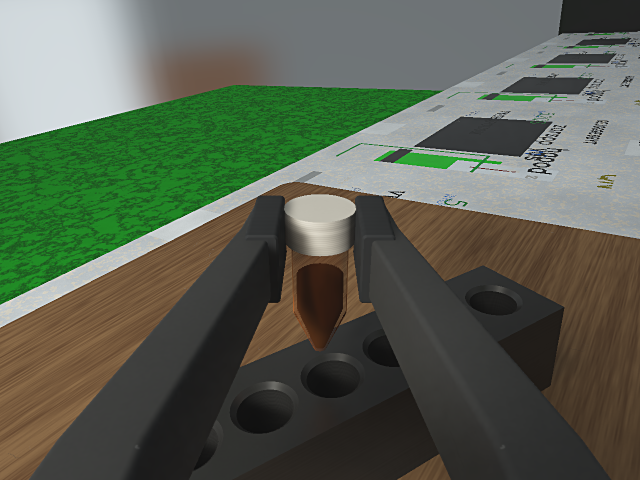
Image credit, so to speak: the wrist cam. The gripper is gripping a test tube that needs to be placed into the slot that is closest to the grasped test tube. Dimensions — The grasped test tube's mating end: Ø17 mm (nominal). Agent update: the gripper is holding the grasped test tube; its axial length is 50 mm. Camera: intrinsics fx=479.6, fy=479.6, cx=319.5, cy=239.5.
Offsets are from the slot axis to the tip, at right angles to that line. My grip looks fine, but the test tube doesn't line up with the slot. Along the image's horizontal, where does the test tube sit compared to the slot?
To the left of it.

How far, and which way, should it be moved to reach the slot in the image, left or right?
3 mm right

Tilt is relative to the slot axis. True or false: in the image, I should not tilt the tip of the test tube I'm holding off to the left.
True
